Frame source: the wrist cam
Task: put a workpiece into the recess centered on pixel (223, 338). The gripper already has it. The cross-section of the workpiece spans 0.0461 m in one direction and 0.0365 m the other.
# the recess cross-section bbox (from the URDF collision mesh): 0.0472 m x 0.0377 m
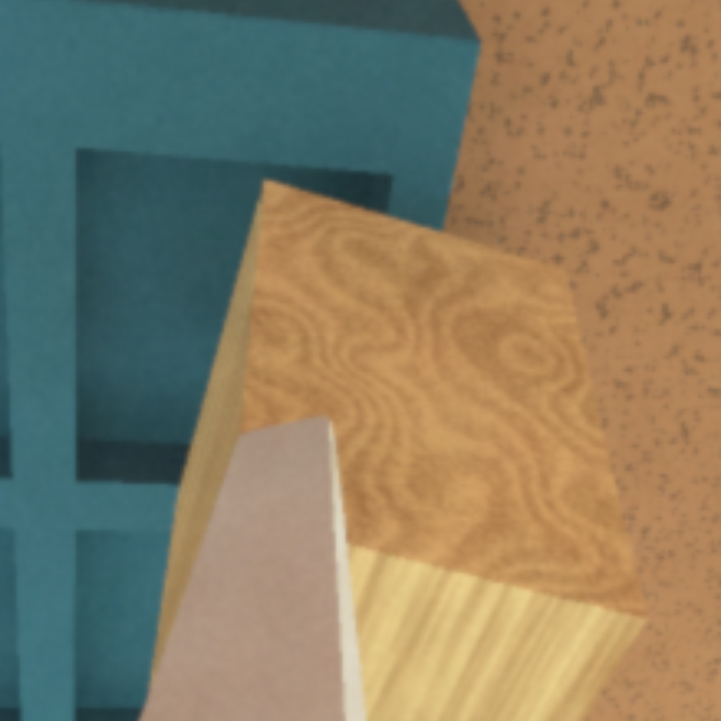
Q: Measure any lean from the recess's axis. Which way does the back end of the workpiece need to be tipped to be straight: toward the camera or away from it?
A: The back end needs to be tipped away from the camera.
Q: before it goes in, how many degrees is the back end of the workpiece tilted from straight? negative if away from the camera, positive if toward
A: +2°
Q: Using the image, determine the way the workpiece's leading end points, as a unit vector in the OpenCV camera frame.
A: [0.00, -0.71, 0.70]
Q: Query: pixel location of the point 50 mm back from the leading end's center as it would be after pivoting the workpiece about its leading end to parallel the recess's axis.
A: [428, 665]
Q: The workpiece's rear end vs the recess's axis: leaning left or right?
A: left
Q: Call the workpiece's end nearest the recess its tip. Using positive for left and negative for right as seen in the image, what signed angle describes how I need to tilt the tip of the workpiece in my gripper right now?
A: 8°
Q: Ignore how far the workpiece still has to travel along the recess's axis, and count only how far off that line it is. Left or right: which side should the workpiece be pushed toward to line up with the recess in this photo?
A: left
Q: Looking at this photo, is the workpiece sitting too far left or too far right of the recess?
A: It's sitting too far right.
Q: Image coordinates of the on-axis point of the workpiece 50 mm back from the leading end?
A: [360, 665]
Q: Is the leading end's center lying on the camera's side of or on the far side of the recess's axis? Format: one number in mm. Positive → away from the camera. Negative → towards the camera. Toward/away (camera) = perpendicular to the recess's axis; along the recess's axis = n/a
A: 4
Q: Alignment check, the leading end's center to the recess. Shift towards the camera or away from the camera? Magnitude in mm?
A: towards, 4 mm
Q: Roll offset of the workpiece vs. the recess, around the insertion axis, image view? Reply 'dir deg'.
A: cw 9
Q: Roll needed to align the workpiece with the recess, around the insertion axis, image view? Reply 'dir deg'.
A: ccw 9
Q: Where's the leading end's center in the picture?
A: [357, 391]
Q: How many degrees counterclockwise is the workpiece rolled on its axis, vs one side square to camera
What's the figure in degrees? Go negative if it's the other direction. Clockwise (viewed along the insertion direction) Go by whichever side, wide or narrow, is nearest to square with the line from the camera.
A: -18
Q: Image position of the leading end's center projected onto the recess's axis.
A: [230, 388]
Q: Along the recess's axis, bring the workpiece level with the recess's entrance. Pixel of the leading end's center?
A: [345, 342]
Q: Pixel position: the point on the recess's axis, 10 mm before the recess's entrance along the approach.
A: [228, 380]
